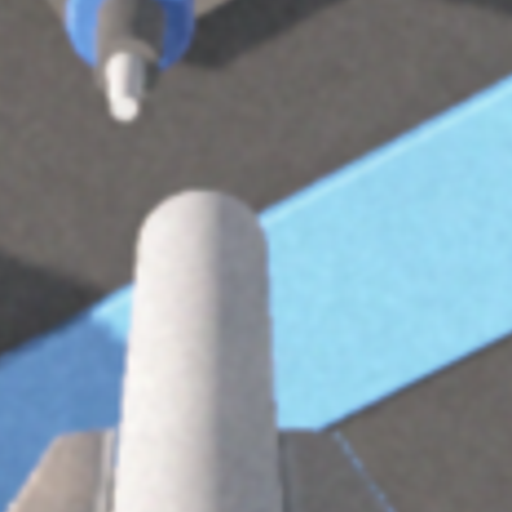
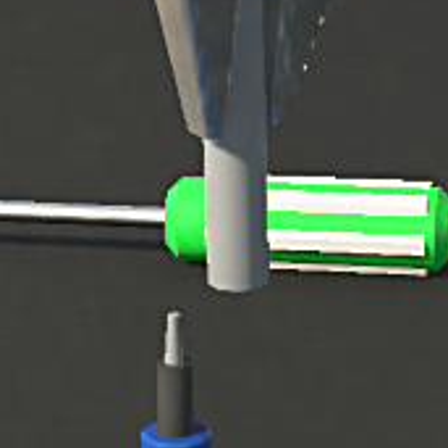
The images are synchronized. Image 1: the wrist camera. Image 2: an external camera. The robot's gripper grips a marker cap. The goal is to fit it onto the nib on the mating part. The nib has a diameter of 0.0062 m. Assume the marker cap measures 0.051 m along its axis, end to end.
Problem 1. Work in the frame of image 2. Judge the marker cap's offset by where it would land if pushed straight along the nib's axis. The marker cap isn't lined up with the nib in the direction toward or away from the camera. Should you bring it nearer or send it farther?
Farther

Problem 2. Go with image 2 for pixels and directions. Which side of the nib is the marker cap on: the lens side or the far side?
the lens side

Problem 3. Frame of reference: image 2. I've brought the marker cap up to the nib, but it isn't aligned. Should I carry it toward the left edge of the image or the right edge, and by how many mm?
The left edge, 10.6 mm
